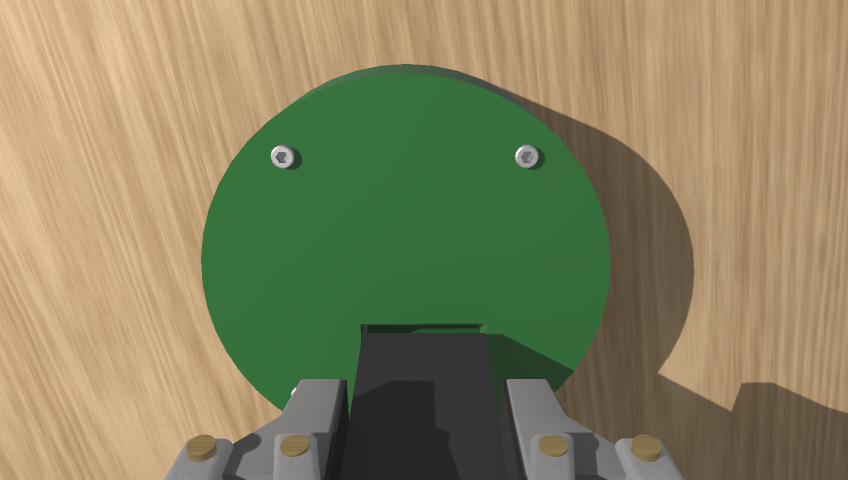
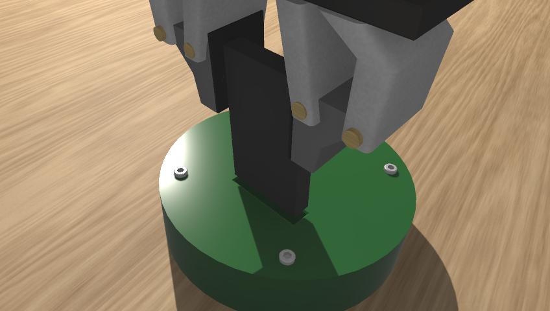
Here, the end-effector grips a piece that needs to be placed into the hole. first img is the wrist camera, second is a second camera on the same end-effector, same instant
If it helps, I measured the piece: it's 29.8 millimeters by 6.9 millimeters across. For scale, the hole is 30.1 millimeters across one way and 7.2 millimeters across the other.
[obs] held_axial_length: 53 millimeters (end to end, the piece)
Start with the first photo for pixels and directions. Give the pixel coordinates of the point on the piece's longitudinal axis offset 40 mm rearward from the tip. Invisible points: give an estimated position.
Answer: (424, 466)
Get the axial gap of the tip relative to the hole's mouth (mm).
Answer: 2.9 mm
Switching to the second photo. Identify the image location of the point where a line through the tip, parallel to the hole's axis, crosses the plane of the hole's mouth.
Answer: (269, 195)
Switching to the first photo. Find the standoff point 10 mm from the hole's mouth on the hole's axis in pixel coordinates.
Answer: (423, 359)
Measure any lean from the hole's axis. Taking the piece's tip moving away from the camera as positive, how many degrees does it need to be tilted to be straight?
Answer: 5°
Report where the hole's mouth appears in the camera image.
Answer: (423, 338)
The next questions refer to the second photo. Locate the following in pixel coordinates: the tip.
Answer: (270, 190)
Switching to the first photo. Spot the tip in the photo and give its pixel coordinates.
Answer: (424, 344)
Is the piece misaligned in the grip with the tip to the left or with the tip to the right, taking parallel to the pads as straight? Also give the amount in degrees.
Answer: 0°
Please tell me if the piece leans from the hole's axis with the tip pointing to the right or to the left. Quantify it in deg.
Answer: 0°
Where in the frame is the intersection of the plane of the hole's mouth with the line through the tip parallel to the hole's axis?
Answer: (423, 338)
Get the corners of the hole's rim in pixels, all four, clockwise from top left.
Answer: (362, 325), (484, 325), (483, 351), (363, 351)
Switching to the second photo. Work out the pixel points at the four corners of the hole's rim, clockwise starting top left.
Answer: (234, 179), (247, 171), (307, 213), (293, 223)
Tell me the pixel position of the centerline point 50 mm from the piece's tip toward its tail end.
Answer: (268, 68)
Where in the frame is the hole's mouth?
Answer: (269, 196)
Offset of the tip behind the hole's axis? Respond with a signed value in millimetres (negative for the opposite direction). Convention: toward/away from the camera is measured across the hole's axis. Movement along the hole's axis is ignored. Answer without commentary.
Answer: 0.1
